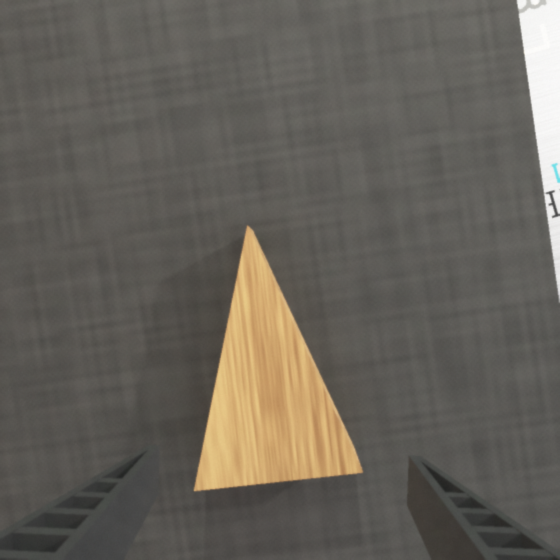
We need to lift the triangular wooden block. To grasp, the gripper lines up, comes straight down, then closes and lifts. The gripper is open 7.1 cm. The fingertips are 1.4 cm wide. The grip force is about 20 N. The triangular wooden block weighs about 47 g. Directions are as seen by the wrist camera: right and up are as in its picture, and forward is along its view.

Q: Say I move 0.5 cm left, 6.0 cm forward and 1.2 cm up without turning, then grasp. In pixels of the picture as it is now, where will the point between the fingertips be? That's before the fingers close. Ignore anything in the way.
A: [270, 386]

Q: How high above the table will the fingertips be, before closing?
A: 0.6 cm

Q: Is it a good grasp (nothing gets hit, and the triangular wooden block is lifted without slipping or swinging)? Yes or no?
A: Yes

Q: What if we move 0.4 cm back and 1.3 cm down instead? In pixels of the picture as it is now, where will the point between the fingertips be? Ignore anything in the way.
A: [282, 527]

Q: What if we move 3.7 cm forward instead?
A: [282, 434]

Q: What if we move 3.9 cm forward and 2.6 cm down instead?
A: [282, 502]
